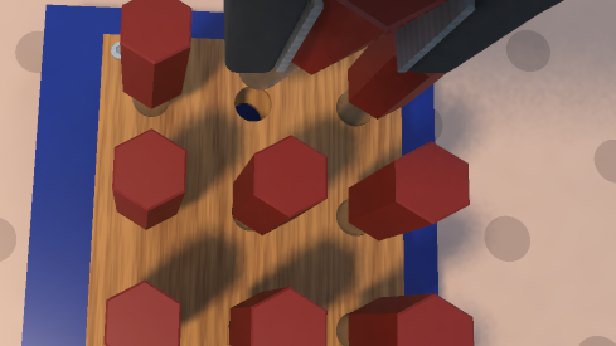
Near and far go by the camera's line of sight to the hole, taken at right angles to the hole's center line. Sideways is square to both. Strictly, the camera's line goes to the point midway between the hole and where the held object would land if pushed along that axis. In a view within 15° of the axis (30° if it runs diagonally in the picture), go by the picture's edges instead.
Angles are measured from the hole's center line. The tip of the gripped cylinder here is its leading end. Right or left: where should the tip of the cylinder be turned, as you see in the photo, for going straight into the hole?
right

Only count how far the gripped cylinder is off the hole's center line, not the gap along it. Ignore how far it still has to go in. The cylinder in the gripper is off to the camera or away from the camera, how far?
To the camera, 7 mm.

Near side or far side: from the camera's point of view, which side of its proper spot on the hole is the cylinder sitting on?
Near side

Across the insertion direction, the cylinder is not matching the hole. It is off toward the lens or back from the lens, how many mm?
Toward the lens, 7 mm.

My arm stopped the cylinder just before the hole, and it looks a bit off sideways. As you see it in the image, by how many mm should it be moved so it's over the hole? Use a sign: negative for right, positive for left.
-3 mm

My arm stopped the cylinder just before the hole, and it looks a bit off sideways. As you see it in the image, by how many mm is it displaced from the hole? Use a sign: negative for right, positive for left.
+3 mm

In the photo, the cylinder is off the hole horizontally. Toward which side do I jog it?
The right side

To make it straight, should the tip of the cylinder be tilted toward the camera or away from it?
The tip should be tilted 9.8° toward the camera.
